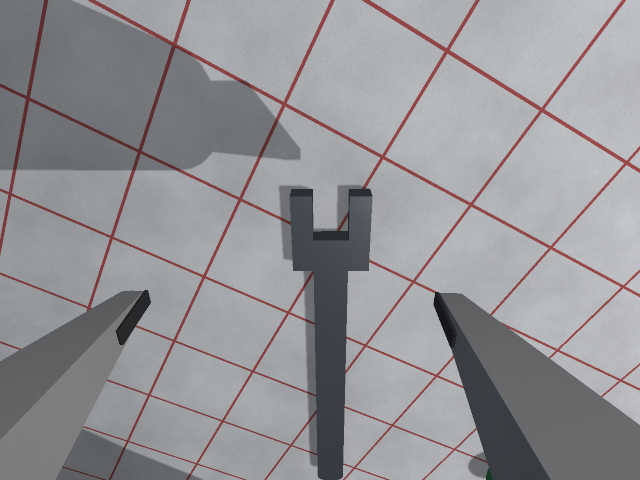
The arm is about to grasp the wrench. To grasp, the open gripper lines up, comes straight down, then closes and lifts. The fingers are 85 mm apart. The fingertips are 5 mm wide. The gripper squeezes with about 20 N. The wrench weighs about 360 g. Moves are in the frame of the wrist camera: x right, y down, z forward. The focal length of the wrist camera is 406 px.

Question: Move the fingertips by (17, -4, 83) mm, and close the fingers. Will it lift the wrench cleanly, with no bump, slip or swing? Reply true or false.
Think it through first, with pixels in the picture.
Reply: Open fingertips: (252, 266) and (421, 267)
Their height above the table: 15 mm
Way in: clear.
Between the pads: nothing. They close 4 mm short of it.
Answer: false
